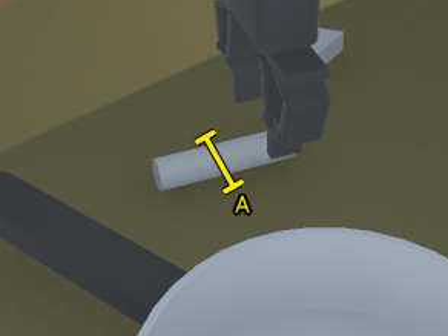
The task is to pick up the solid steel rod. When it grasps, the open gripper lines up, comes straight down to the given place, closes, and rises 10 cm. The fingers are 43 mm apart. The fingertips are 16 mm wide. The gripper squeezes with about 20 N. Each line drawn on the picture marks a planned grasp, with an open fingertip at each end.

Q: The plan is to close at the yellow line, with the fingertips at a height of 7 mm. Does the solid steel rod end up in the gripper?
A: Yes
